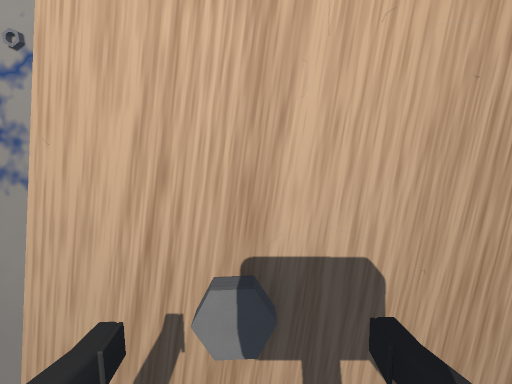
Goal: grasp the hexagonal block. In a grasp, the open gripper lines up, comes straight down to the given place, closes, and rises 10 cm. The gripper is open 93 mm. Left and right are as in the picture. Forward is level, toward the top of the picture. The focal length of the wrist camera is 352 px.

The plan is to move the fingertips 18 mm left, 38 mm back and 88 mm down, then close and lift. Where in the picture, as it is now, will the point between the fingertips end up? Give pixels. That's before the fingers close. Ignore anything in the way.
[221, 313]

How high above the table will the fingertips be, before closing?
16 mm

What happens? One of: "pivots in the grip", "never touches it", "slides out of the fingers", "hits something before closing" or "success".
success
